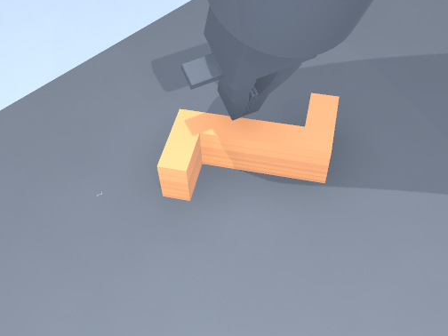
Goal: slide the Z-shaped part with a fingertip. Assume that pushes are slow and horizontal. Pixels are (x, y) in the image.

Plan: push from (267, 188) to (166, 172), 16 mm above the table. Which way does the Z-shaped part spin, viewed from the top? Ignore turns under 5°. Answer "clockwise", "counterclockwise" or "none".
clockwise
